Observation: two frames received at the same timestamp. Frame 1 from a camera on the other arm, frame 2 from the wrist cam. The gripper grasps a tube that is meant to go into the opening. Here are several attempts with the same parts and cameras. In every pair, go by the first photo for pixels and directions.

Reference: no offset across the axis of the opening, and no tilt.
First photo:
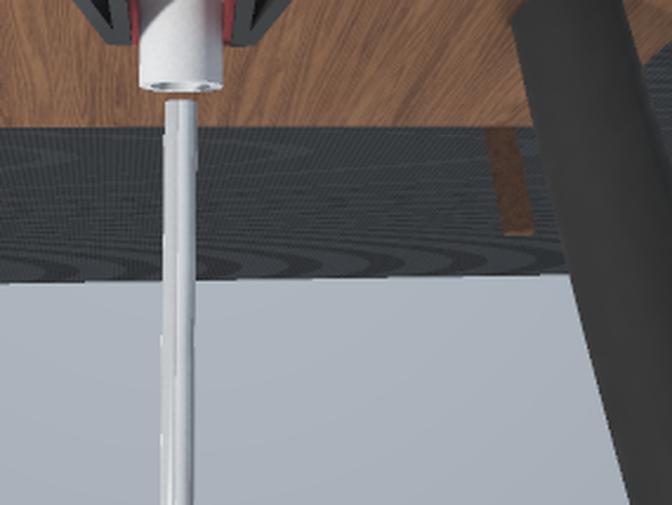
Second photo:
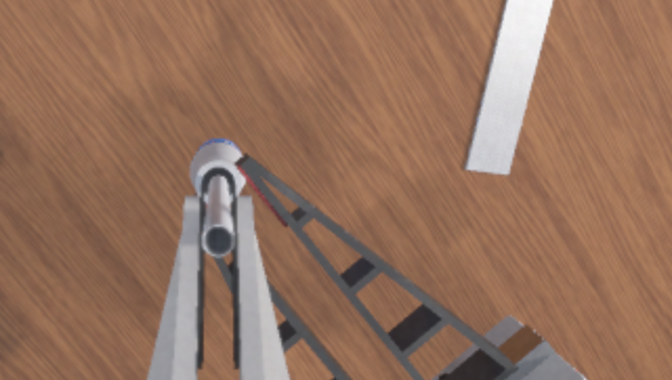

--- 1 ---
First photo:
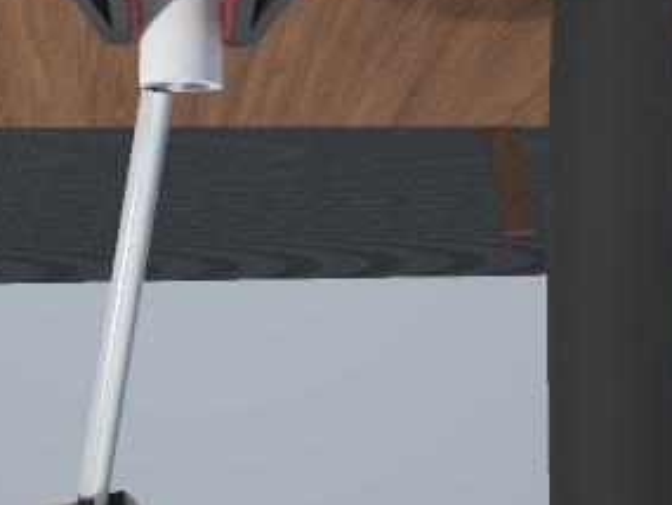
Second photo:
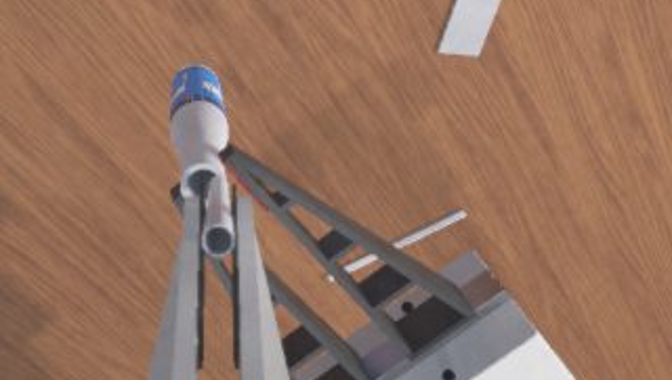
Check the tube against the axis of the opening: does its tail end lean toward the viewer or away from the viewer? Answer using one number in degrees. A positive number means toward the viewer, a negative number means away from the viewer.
-16
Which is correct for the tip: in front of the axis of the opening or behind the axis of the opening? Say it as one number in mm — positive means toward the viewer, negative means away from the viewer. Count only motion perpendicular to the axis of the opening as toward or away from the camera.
2.3
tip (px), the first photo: (157, 90)

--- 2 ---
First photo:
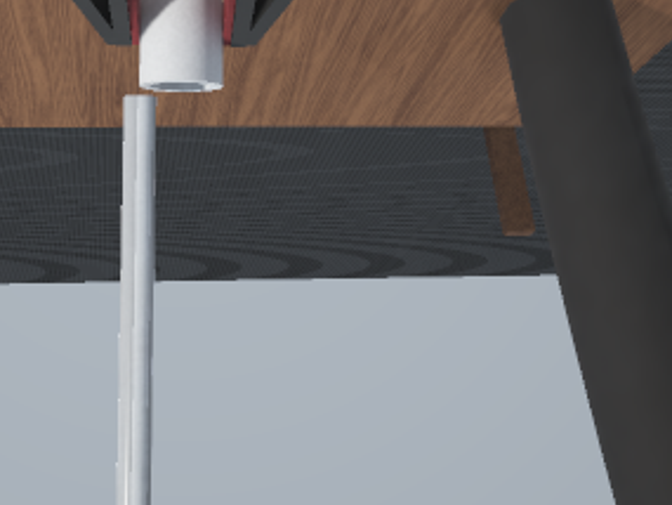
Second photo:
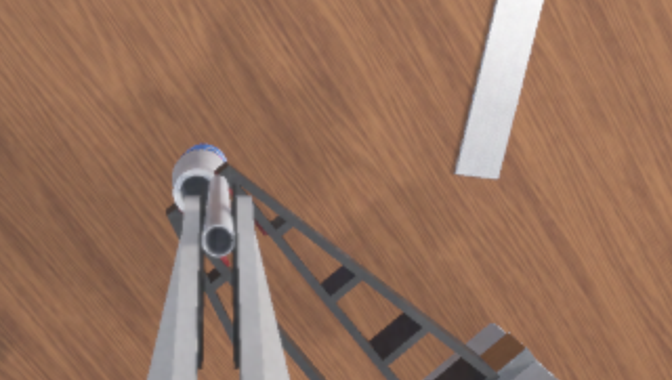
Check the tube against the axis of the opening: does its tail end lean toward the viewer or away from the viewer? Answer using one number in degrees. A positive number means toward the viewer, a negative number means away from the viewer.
0
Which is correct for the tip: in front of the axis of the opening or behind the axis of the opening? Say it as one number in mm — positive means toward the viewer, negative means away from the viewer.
2.0
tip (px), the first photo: (140, 97)
